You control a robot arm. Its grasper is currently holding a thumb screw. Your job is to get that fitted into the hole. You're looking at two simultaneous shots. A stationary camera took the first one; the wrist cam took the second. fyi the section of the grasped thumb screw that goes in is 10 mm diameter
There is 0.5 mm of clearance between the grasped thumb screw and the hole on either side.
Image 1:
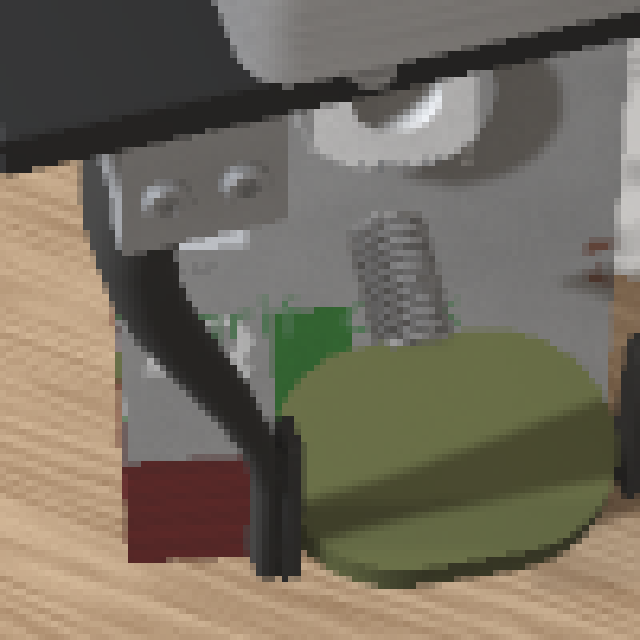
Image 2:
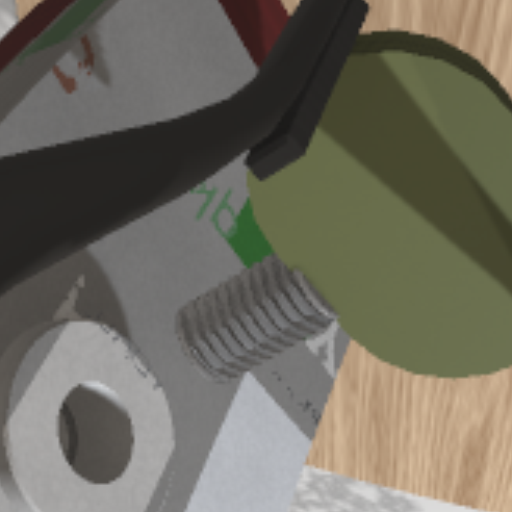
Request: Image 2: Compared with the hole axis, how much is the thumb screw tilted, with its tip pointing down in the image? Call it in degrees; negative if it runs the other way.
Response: 19
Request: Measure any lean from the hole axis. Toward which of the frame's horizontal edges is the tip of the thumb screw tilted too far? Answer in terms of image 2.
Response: Toward the bottom edge
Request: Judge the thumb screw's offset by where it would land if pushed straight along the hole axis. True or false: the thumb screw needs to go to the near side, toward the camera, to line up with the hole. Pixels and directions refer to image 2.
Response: True
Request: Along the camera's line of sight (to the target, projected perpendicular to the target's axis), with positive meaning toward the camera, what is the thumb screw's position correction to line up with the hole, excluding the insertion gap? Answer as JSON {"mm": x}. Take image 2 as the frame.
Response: {"mm": 11.3}
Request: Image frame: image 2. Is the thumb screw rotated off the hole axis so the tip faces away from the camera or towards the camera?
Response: towards
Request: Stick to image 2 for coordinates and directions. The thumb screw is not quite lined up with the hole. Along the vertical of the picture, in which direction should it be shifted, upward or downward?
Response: Downward
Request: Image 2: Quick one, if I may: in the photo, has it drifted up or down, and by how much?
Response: Up, 8.5 mm
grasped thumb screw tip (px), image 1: (385, 227)
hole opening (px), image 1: (396, 98)
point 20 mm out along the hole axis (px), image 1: (415, 212)
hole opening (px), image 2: (96, 433)
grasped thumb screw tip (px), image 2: (203, 345)
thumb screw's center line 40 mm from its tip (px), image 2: (502, 170)
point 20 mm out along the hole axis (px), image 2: (230, 426)
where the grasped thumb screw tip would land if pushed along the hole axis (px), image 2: (157, 350)
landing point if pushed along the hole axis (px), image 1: (379, 185)
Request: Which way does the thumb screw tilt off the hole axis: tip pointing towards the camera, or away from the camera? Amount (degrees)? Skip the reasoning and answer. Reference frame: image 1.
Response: towards, 21 degrees
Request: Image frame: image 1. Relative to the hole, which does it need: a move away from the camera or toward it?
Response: toward
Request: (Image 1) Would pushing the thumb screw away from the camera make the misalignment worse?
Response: Yes
